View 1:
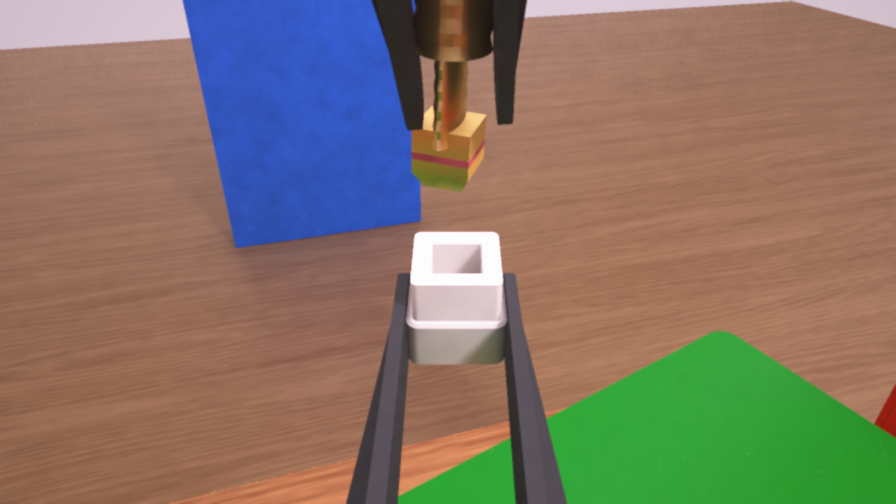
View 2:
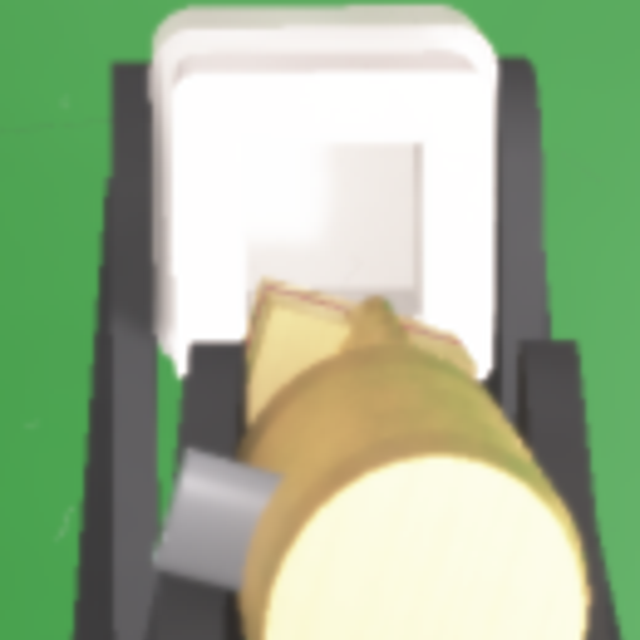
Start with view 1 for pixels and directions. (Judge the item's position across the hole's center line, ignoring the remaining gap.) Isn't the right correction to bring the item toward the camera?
No

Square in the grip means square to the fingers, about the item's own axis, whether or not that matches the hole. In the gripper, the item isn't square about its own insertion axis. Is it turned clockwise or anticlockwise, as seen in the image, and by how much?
clockwise, 17°

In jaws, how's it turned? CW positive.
+17°

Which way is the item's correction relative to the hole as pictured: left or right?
Right

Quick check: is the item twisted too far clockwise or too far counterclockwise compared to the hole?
clockwise

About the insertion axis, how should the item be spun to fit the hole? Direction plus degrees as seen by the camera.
CCW 18°

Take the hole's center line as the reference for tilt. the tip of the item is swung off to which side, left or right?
left

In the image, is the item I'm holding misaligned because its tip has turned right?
No

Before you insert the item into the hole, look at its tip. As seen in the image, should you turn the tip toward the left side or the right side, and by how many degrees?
The right side, 2 degrees

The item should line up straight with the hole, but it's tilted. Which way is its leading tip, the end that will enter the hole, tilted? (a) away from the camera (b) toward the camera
b
